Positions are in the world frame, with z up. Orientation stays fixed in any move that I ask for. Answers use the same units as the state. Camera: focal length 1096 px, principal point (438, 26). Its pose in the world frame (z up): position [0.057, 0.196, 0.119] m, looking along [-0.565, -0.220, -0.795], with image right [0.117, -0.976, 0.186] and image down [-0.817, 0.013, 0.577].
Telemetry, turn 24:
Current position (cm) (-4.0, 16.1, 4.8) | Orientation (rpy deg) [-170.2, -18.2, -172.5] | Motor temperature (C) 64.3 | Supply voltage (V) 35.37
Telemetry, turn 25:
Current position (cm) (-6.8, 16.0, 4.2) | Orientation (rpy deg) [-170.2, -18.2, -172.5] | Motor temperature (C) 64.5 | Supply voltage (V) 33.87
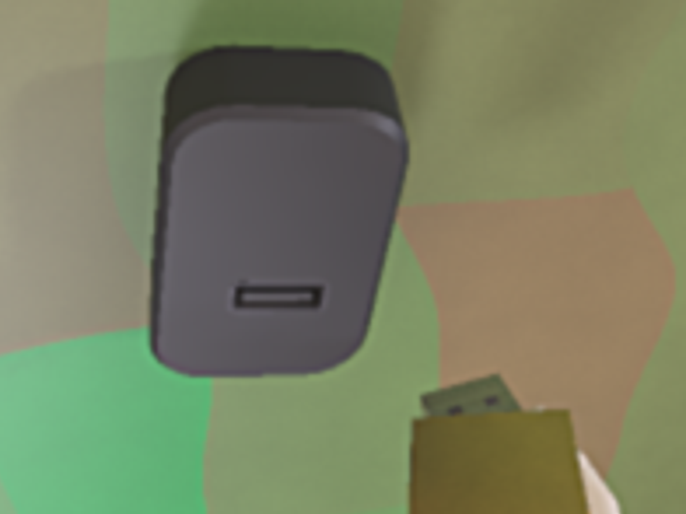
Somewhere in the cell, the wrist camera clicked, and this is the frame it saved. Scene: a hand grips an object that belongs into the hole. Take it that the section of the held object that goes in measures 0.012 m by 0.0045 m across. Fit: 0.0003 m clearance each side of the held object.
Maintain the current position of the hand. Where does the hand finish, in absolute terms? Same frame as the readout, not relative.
(-6.8, 16.0, 4.2)

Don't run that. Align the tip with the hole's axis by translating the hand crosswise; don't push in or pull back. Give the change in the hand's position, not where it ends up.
(1.0, 2.5, 0.0)
